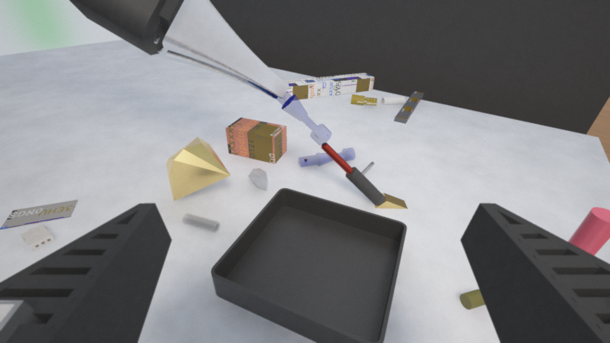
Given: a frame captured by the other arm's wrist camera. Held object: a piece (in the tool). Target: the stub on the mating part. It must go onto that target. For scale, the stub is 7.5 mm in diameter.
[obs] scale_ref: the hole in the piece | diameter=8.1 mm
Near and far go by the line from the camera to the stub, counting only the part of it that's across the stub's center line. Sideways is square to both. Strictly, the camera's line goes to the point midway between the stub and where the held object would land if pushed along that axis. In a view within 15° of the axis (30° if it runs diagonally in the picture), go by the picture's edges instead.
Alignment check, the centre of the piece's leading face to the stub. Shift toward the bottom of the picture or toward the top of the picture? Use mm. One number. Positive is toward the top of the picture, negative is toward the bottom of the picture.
-5.1

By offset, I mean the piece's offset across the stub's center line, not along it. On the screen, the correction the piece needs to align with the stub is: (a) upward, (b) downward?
(b) downward

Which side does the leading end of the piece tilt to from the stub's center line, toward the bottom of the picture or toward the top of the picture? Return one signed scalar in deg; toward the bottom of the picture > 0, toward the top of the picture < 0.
0
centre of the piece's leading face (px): (325, 138)
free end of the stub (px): (323, 144)
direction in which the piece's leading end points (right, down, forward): [0.68, 0.61, 0.41]
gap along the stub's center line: 1.7 mm
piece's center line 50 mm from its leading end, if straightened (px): (287, 101)
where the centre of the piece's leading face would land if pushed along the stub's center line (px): (326, 140)
